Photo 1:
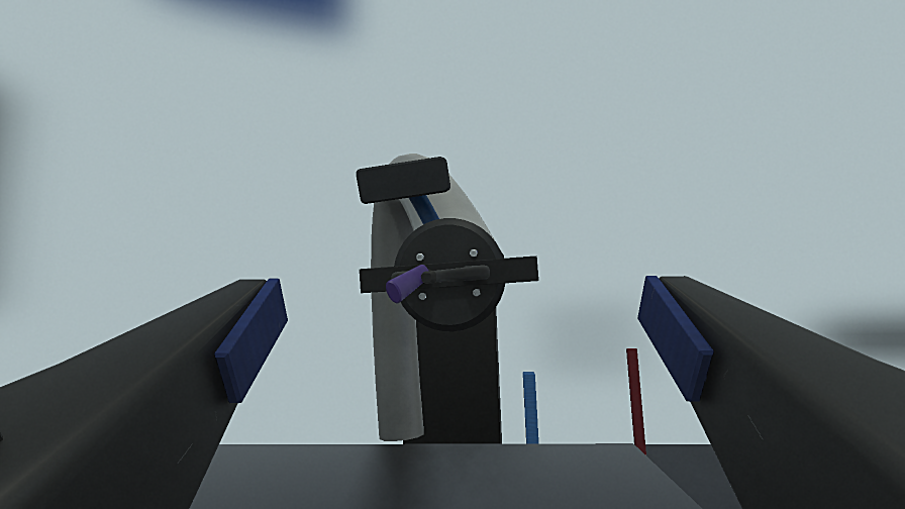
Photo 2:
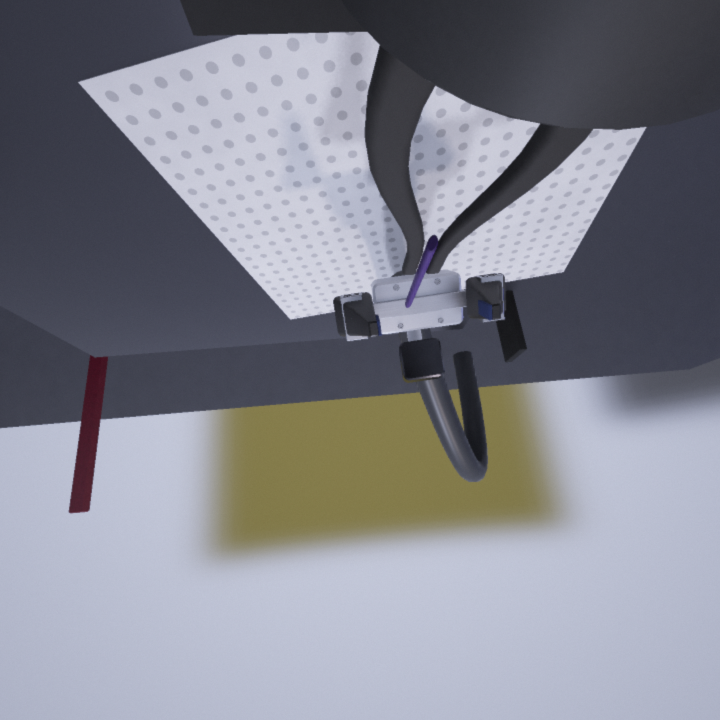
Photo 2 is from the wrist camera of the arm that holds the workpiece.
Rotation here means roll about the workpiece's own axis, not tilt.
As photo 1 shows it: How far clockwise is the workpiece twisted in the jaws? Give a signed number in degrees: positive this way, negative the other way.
-21
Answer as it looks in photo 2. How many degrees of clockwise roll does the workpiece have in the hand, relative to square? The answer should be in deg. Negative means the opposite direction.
+21
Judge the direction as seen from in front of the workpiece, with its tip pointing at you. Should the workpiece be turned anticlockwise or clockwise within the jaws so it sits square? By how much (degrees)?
Clockwise, 21 degrees
